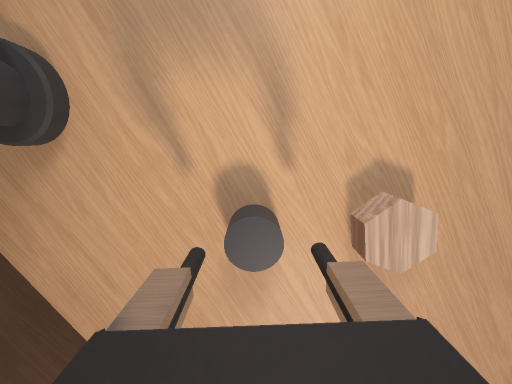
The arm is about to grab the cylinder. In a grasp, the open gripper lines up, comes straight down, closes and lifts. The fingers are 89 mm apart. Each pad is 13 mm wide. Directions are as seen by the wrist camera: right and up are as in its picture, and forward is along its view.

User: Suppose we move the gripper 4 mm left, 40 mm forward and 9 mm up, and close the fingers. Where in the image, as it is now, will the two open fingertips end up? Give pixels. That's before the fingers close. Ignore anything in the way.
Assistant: [211, 233] and [296, 229]

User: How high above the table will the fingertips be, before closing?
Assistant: 16 mm

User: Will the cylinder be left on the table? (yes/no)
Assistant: no
